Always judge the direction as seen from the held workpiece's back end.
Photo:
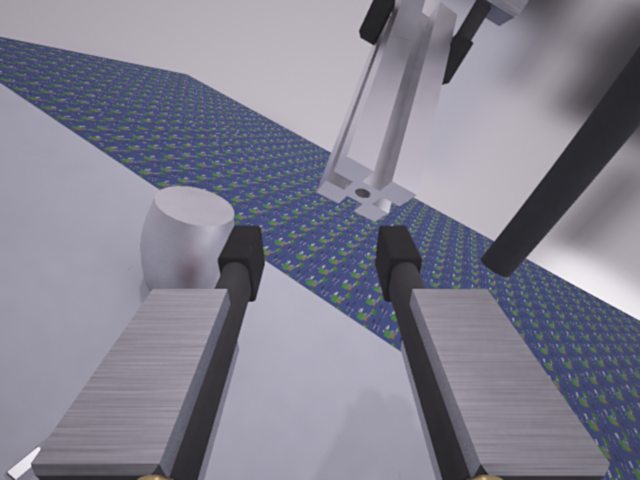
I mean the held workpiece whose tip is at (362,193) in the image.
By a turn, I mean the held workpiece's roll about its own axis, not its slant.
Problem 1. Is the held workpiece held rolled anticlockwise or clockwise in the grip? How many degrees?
Anticlockwise, 8.1 degrees

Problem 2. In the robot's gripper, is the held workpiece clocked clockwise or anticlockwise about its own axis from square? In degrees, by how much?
Anticlockwise, 8.1 degrees
